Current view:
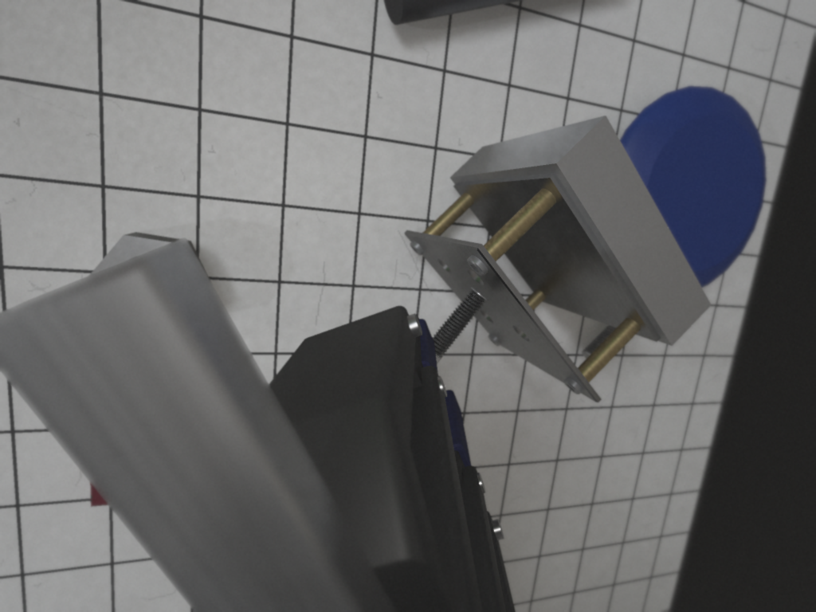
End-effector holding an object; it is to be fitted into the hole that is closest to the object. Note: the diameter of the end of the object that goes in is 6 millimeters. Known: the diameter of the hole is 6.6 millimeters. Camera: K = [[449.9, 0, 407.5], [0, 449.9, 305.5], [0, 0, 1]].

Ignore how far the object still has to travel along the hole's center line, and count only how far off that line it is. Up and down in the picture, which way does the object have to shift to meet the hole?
Up

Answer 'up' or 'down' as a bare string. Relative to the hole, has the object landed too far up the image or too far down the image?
down

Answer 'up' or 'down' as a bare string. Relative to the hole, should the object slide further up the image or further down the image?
up

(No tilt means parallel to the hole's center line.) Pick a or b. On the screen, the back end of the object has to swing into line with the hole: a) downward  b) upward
b

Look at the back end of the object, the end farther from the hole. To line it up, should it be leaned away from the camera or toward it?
Toward it
